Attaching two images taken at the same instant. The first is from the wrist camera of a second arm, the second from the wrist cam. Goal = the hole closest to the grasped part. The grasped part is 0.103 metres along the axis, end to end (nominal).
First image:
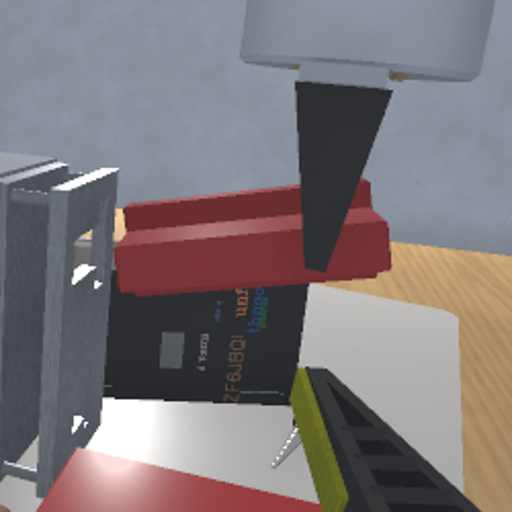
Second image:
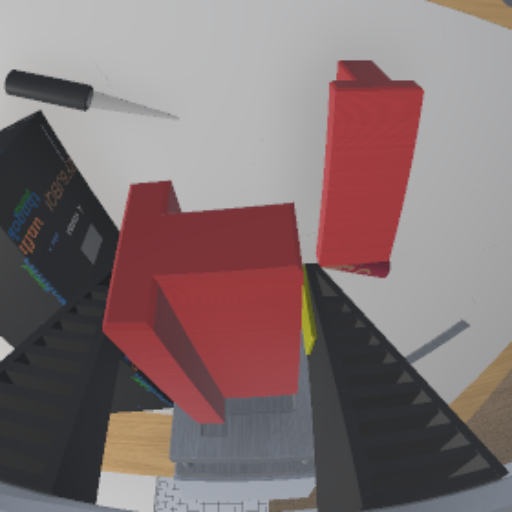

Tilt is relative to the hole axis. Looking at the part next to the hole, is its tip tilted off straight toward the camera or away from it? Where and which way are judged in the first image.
Its tip is tilted off toward the camera.
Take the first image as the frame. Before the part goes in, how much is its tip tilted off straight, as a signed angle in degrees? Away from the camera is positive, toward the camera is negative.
-2°
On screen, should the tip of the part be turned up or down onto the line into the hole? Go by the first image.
up
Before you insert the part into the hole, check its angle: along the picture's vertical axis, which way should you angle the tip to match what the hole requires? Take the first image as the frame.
Up
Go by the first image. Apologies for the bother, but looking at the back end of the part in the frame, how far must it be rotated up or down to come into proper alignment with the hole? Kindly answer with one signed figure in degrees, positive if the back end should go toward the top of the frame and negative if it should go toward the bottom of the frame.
-14°
